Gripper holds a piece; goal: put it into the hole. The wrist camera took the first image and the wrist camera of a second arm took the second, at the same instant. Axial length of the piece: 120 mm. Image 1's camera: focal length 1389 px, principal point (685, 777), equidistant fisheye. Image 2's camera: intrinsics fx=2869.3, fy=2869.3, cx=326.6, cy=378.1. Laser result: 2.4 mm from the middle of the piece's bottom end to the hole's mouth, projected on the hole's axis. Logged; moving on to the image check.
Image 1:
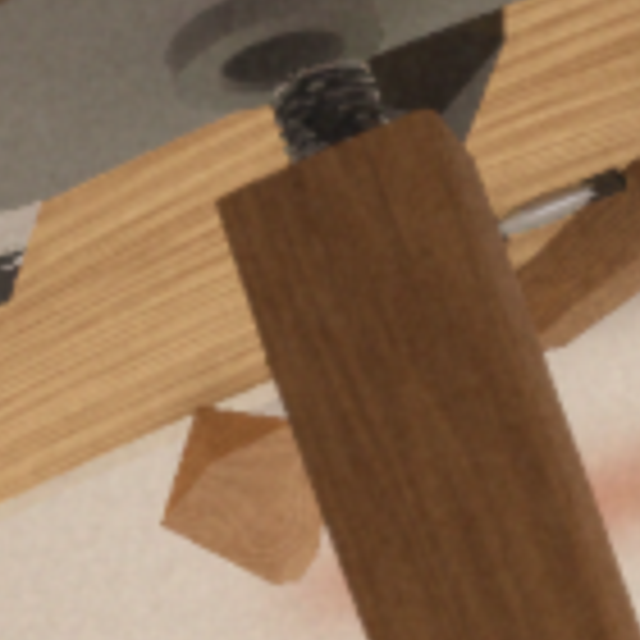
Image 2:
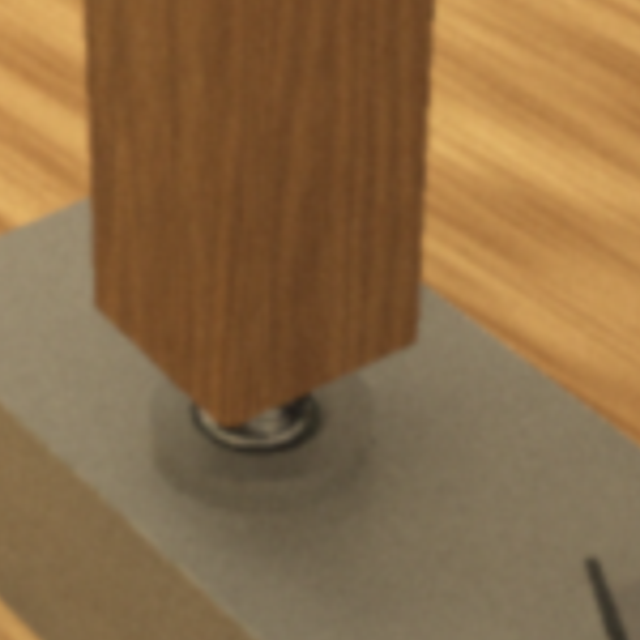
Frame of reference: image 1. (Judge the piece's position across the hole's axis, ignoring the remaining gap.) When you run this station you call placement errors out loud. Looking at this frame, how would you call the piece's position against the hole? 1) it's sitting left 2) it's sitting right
2

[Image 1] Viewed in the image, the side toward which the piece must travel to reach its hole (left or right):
Left
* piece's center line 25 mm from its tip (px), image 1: (401, 325)
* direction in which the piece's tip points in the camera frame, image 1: [-0.33, -0.93, -0.16]
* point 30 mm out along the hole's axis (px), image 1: (368, 362)
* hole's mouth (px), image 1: (279, 62)
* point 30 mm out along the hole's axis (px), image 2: (256, 123)
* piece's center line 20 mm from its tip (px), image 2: (255, 227)
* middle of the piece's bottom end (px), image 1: (318, 82)
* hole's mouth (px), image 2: (261, 408)
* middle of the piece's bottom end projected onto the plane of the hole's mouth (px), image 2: (255, 433)
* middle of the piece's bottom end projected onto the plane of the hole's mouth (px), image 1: (311, 60)

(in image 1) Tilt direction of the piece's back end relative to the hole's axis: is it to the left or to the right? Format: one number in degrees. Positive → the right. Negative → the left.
2

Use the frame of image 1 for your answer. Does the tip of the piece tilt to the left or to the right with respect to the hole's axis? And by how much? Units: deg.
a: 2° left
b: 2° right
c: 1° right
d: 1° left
a

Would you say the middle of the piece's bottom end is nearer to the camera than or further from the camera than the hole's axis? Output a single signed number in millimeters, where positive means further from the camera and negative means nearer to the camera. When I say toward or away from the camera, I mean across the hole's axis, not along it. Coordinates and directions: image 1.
1.8

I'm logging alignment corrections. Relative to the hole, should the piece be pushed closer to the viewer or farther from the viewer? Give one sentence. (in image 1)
It should be pushed closer to the viewer.
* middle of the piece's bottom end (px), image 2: (254, 411)

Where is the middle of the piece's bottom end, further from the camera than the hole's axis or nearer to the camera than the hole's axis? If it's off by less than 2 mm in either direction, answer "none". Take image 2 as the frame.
nearer

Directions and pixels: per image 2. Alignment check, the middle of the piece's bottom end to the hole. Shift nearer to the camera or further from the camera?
further

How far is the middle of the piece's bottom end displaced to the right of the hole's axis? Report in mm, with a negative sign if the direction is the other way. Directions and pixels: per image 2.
-0.6
